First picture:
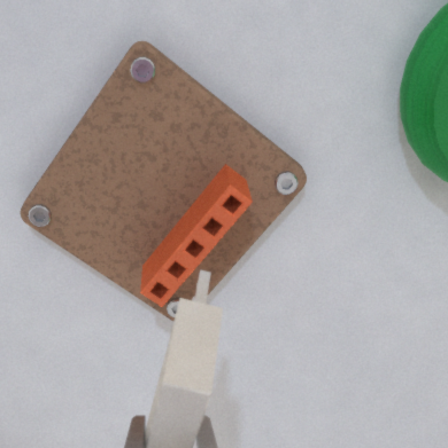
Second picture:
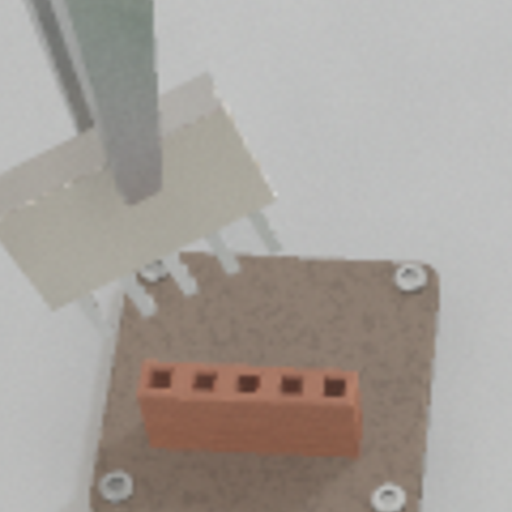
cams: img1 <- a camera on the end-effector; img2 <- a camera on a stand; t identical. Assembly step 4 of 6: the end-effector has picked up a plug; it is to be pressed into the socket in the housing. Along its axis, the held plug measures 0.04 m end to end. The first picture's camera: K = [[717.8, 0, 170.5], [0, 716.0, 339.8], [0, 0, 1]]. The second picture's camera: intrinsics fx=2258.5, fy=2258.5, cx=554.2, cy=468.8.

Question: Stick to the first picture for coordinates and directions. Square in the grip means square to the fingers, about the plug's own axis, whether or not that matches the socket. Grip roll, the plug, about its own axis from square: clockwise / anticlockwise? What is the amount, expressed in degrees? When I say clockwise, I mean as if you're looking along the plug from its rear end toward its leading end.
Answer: Clockwise, 11 degrees

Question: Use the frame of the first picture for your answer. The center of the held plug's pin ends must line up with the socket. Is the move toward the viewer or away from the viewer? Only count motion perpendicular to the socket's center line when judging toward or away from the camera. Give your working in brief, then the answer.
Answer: The first picture: leading end at (189, 326), socket at (194, 249)
The second picture: leading end at (191, 289), socket at (247, 382)
Let g be the gap along the axis, d the offset away from the first picture's camera, and s the offset to the right in the first picture
s ≈ -2.3 mm
In the first picture it looks 18.1 mm out along the axis: 0.4 g + 0.92 d + 0.01 s = 18.1
In the second picture it looks 17.3 mm out along the axis: 0.55 g - 0.36 d - 0.75 s = 17.3
Solving: g = 32.1 mm, d = 5.8 mm
So: Toward

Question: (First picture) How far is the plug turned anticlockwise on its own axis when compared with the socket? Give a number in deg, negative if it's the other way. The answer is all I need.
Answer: 26

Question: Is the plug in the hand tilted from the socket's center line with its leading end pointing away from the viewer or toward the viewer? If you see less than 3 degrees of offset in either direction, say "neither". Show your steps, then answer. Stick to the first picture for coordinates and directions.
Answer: If it were straight, the plug would be seen about 30° from end-on
It's seen about 42° from end-on
Its rear end leans 42 - 30 = 12° away from the viewer, so its leading end points toward the viewer
So: Toward

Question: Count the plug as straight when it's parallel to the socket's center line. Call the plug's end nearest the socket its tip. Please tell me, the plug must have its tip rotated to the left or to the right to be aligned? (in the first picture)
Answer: To the left.

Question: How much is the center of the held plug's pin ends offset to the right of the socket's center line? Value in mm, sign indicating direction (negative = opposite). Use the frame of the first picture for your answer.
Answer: -2.3

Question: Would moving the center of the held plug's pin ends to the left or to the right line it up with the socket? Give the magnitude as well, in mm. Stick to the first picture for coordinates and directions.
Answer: Right, 2.3 mm
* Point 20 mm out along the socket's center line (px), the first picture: (196, 282)
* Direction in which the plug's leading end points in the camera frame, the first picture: [0.14, -0.67, 0.73]
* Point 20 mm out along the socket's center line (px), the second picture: (234, 320)
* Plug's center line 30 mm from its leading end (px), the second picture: (121, 183)
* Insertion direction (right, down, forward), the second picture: [-0.01, 0.51, 0.86]
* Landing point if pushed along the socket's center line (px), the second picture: (213, 390)
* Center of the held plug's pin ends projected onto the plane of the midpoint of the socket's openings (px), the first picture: (187, 269)

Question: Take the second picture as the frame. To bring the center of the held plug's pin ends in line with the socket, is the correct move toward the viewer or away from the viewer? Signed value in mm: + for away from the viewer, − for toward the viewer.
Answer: 0.3
